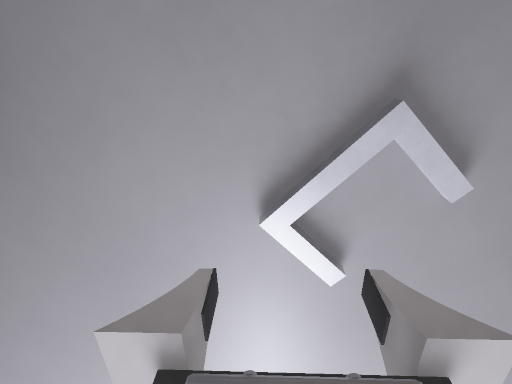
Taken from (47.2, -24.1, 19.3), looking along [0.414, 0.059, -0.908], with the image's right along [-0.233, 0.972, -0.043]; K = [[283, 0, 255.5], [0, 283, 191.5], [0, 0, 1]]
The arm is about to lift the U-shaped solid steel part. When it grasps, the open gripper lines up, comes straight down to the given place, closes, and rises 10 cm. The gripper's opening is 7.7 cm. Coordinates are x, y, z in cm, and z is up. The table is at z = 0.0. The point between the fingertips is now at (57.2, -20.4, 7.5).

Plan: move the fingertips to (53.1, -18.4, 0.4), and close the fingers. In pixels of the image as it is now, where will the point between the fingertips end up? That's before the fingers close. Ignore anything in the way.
(326, 172)

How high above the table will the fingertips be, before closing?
0.4 cm

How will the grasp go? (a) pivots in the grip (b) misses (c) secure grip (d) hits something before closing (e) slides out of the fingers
c
